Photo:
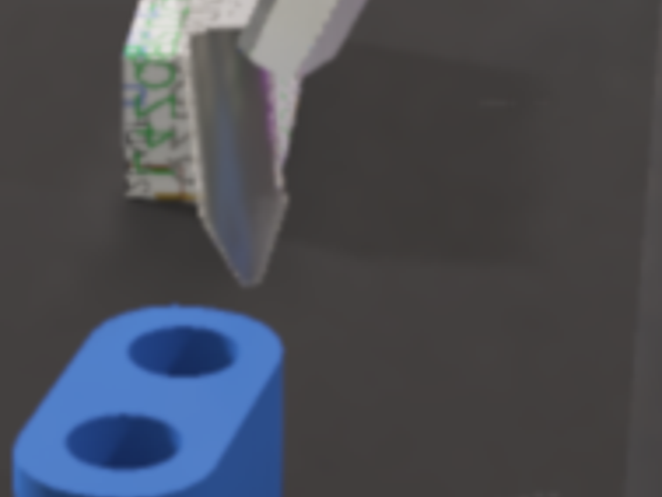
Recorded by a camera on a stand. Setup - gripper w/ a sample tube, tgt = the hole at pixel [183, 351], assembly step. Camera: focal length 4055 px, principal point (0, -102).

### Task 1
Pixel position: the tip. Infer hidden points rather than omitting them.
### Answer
(250, 281)
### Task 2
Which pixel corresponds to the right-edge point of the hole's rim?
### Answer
(240, 351)
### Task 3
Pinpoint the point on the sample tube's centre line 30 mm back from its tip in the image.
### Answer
(227, 67)
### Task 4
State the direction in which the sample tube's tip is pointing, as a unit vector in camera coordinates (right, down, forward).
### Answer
[0.11, 0.95, 0.29]
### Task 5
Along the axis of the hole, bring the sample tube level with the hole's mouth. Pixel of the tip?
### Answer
(250, 297)
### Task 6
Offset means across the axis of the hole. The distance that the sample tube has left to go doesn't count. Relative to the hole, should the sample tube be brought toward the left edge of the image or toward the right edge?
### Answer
It should be brought toward the left edge.
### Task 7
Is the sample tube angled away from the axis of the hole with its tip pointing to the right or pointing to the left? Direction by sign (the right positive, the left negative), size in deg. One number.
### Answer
6
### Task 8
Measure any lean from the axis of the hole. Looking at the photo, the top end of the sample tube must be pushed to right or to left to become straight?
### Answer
right
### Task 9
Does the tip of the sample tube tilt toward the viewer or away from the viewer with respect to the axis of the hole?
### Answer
Toward
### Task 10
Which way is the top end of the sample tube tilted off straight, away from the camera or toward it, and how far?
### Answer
Away from the camera, 4 degrees
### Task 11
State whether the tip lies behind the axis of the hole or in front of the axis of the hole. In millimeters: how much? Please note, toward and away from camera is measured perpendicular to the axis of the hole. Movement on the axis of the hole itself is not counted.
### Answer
Behind, 15.7 mm
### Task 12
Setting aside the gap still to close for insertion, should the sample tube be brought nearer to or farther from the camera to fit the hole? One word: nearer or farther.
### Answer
nearer
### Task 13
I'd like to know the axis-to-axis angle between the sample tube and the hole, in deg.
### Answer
7 degrees
